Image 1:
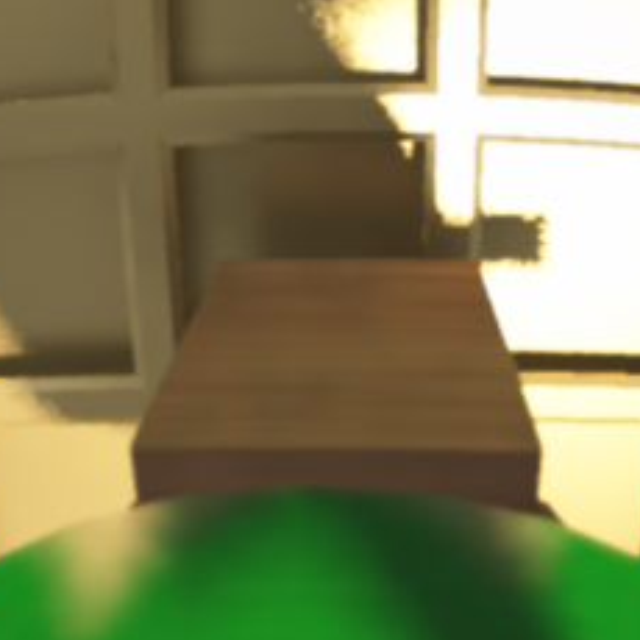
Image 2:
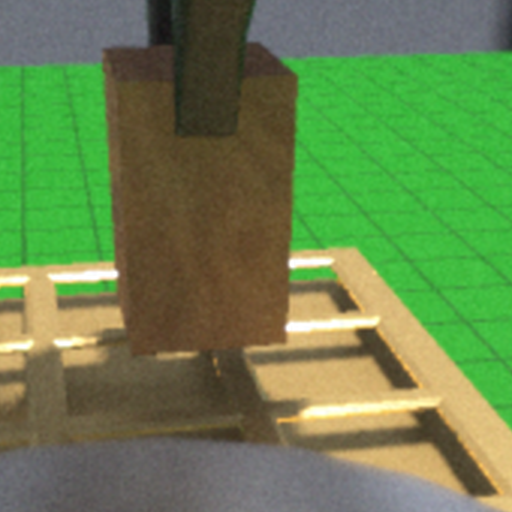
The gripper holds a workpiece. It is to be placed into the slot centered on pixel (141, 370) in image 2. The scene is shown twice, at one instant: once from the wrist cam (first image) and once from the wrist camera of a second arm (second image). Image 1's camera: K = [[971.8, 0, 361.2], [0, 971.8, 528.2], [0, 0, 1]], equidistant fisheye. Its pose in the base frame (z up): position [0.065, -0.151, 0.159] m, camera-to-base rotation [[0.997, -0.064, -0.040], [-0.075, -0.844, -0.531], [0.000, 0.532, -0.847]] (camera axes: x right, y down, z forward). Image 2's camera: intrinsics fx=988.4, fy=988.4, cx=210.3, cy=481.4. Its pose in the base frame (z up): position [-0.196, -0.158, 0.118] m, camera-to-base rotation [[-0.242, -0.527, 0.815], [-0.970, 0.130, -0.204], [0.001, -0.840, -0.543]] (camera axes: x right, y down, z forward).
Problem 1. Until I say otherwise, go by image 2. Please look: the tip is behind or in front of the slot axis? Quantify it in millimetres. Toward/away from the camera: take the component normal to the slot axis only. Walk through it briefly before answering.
Image 2: tip at (197, 318), slot at (141, 370)
Image 1: tip at (350, 376), slot at (300, 263)
Let g be the gap along the axis, d the offset away from image 2's camera, and s the offset to the right in image 2
s ≈ 16.0 mm
In image 2 it looks 14.1 mm out along the axis: 0.9 g + 0.44 d - 0.01 s = 14.1
In image 1 it looks 12.4 mm across the axis (right is positive): 1.0 d + 0.09 s = 12.4
Solving: g = 10.5 mm, d = 11.0 mm
Final answer: Behind, 11.0 mm

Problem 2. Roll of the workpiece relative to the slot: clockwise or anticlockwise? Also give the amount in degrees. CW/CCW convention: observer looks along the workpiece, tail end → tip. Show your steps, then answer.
Across its tip, its midline runs from (123, 324) to (270, 313)
Matched to the slot, that would run from (123, 324) to (270, 313)
So it's rolled about 0°
Final answer: 0°

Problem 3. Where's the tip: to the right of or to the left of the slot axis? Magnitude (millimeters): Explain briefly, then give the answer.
Tip at (197, 318), slot at (141, 370)
Gap along the axis ≈ 10.5 mm
Pushed straight in, it lands at (197, 352)
Its miss has a component of 56.2 px to the right
Scale that way ≈ 3.51 px/mm
Offset = 56.2 / 3.51 = 16.0 mm
Final answer: Right, 16.0 mm
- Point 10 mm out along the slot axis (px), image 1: (296, 280)
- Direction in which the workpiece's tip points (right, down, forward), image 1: [0.01, -0.53, 0.85]
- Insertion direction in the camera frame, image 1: [0.00, -0.53, 0.85]
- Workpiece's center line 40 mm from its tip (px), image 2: (195, 177)
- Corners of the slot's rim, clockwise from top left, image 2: (60, 343), (205, 333), (232, 400), (67, 413)
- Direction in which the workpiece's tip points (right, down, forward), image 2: [0.00, 0.83, 0.55]
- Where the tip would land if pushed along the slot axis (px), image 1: (351, 353)
